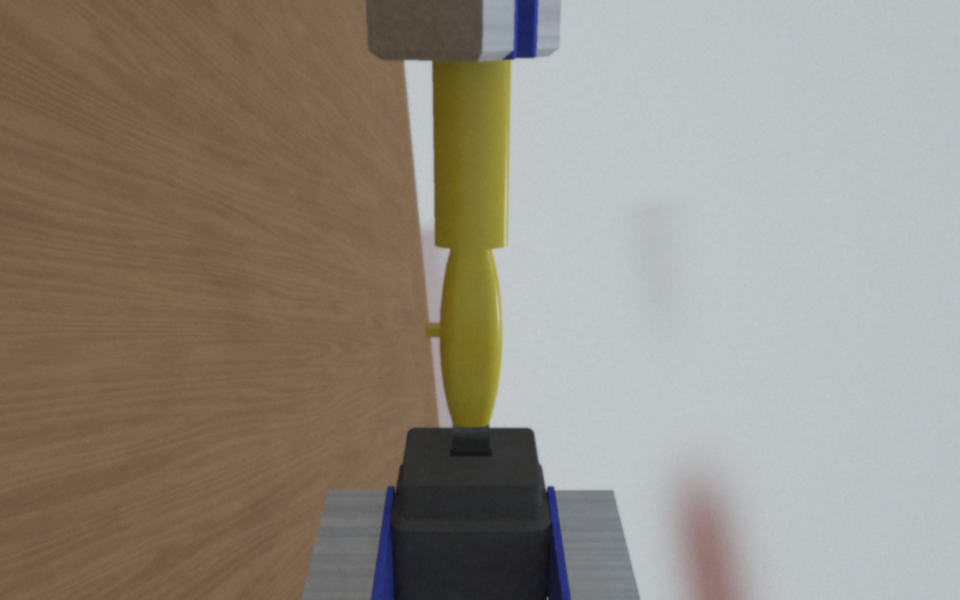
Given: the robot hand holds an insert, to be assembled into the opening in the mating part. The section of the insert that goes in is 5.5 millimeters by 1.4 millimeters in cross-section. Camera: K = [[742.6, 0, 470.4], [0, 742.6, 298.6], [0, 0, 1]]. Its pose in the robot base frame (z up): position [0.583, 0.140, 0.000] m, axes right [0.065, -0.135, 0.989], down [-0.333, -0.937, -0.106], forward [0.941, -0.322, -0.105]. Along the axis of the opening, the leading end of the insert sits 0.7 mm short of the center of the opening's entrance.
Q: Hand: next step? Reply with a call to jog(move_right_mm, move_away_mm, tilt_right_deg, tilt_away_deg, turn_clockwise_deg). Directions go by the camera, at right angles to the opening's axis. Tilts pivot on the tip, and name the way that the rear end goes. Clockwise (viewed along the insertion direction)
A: jog(0.0, 0.0, 0, 0, 0)
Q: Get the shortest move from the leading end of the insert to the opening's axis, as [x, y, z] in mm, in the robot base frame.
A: [0.0, 0.0, 0.0]
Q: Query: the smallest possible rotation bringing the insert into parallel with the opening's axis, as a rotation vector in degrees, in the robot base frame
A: [0, 0, 0]
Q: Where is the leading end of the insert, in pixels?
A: [470, 448]
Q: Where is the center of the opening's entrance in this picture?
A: [470, 452]
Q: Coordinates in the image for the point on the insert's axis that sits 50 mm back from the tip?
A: [471, 106]
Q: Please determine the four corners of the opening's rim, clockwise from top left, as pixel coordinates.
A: [450, 448], [491, 448], [491, 456], [449, 456]
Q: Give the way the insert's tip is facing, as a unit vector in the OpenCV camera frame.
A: [0.00, 0.94, 0.33]
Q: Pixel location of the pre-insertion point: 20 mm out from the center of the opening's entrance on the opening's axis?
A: [470, 329]
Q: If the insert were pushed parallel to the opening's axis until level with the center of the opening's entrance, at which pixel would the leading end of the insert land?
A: [470, 452]
